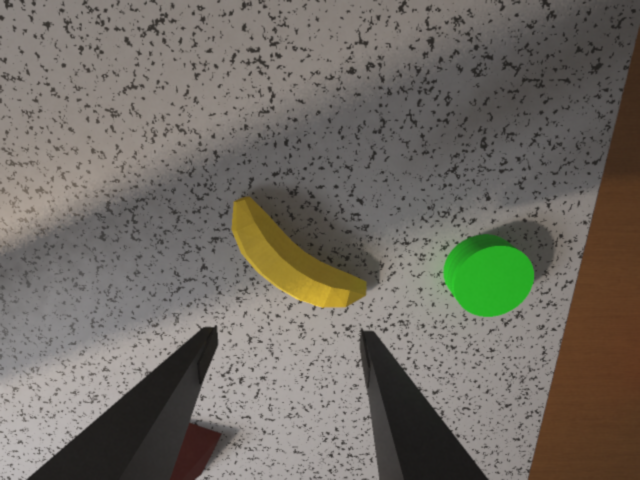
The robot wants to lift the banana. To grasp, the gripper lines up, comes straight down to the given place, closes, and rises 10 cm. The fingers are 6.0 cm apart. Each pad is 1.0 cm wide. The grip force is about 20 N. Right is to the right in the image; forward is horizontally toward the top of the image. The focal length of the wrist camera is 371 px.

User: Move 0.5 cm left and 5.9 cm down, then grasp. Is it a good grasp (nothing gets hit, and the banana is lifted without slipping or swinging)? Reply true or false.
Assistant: false

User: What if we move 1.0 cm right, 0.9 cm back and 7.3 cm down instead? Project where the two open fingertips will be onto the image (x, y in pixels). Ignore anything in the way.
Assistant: (266, 277) and (363, 279)

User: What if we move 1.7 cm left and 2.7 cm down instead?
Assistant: (196, 302) and (319, 305)

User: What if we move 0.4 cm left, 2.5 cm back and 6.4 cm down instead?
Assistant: (242, 307) and (341, 309)

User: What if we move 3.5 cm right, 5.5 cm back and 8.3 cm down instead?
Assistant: (307, 332) and (395, 334)
